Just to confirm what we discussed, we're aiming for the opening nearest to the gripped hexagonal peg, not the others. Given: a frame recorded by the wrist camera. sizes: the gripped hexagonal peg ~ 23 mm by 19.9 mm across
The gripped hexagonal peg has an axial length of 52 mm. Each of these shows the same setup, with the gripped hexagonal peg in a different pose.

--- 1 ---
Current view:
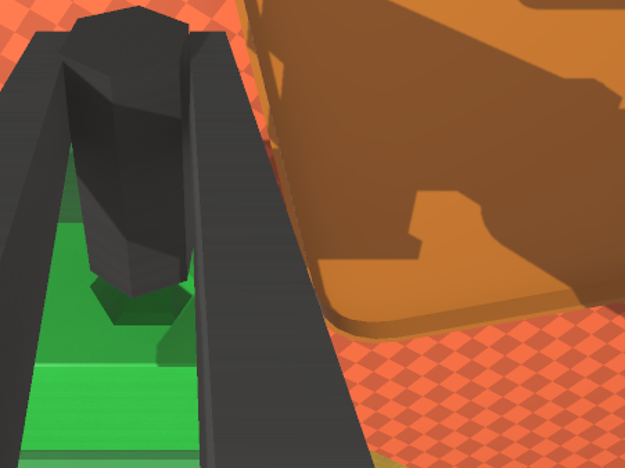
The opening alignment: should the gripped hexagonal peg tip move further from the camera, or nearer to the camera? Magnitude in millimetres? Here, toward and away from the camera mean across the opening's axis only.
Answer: 0.1 mm nearer
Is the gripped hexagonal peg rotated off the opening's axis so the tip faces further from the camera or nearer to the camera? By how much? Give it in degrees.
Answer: 3 degrees further
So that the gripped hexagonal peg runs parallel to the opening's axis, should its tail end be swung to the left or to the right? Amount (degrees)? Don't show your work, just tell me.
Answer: 2 degrees right
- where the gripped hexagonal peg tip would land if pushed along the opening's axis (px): (144,286)

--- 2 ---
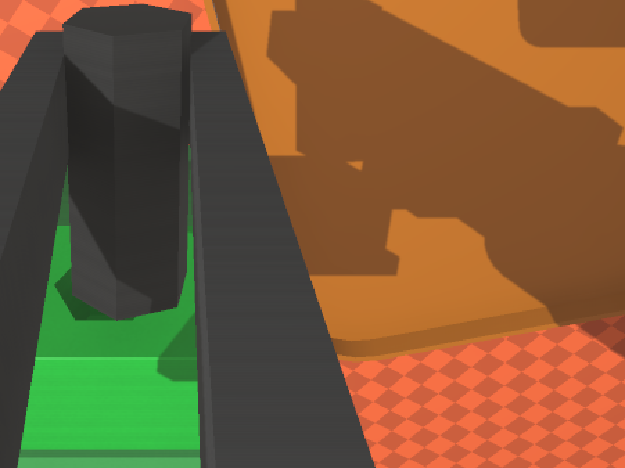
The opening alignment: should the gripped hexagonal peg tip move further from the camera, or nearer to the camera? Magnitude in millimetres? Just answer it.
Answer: 14.1 mm further
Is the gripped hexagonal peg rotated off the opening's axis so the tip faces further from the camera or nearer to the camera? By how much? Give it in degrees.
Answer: 9 degrees nearer
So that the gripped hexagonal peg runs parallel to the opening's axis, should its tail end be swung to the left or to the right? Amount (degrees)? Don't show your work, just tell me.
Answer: 1 degree left
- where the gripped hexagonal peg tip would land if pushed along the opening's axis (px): (132,334)

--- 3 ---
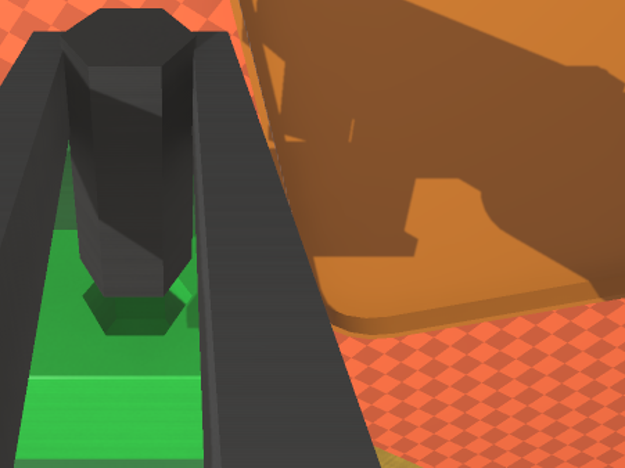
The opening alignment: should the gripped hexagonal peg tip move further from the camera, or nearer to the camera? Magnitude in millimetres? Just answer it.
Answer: 0.0 mm
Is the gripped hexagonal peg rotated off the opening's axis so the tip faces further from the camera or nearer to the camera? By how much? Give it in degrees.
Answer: 0 degrees
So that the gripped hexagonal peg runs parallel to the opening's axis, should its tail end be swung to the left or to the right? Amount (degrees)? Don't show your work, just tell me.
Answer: 0 degrees
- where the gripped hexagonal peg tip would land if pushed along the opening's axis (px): (137,295)

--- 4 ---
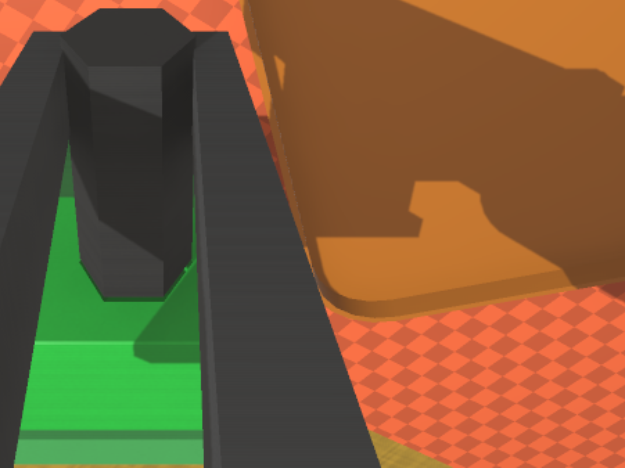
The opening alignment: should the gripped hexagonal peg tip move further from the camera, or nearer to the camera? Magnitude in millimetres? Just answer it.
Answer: 0.0 mm
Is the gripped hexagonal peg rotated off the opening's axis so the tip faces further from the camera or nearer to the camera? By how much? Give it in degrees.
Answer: 0 degrees
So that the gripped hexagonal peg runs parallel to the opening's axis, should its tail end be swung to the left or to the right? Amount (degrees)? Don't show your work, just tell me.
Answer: 0 degrees
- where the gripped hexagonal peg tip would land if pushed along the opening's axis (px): (136,262)

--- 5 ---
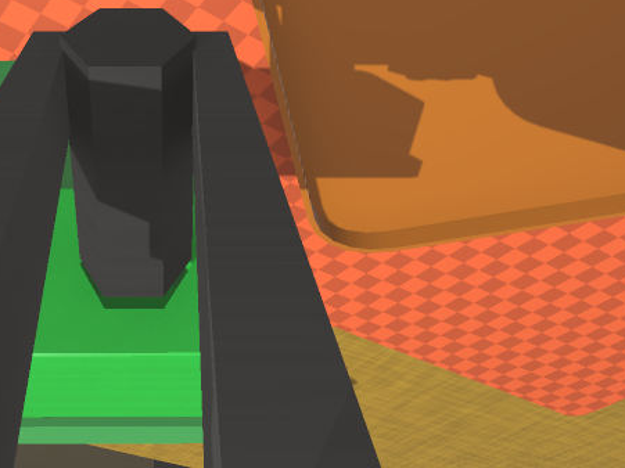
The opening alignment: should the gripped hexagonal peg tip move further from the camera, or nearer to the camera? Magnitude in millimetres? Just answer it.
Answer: 0.0 mm
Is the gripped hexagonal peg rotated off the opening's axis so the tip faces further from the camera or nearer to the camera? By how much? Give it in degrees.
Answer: 10 degrees nearer
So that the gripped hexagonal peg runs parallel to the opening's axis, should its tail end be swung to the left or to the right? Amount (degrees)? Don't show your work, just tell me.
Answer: 1 degree left
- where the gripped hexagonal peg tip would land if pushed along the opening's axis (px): (136,263)

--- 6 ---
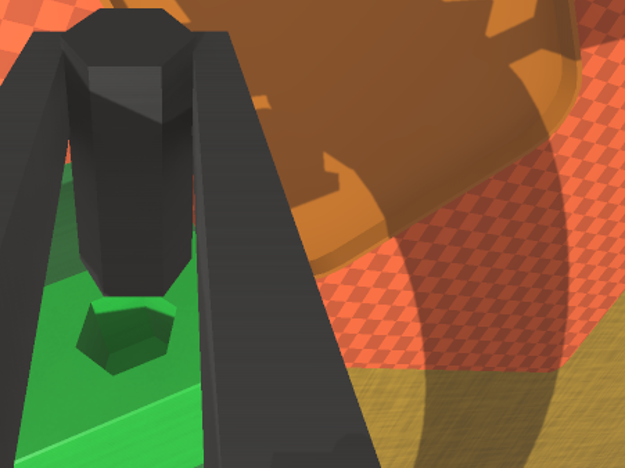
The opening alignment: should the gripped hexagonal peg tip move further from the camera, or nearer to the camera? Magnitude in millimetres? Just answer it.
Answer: 0.0 mm
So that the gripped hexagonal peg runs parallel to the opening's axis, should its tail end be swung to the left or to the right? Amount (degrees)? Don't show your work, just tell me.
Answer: 10 degrees left
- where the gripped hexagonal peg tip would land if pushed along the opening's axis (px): (152,317)

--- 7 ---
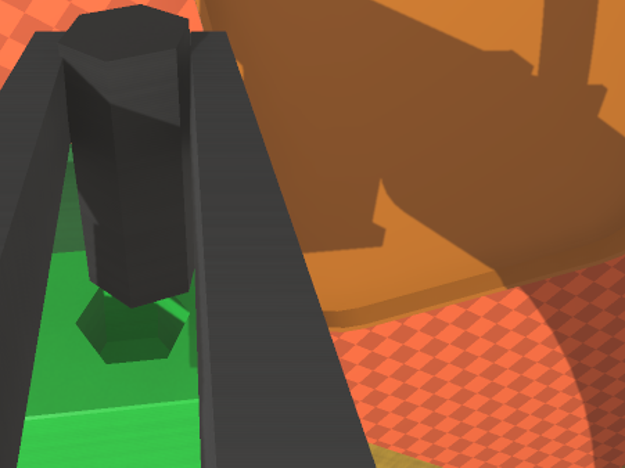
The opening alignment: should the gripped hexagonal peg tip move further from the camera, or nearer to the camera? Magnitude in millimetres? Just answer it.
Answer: 4.6 mm nearer
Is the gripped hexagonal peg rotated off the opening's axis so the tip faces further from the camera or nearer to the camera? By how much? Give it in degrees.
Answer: 4 degrees nearer
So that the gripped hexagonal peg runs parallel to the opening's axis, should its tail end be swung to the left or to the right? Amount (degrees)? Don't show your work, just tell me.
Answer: 3 degrees right
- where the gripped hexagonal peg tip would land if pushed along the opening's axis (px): (146,299)

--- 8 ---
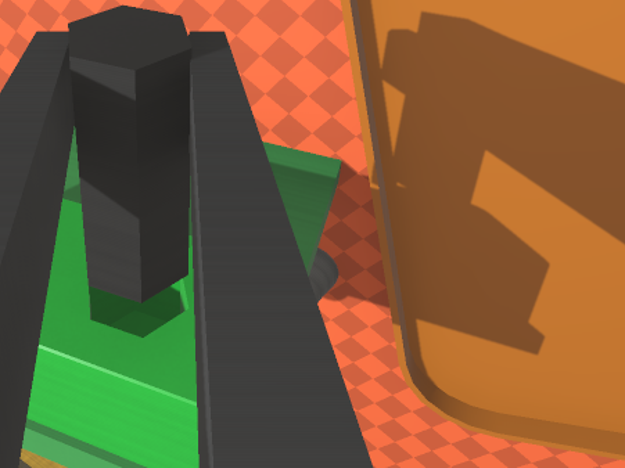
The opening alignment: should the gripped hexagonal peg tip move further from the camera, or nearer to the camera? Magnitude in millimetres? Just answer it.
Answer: 0.0 mm
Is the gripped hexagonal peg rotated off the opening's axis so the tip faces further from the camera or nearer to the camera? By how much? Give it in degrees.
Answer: 0 degrees
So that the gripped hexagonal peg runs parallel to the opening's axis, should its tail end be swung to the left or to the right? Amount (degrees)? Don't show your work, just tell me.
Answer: 0 degrees
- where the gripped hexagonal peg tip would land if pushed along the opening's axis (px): (137,291)
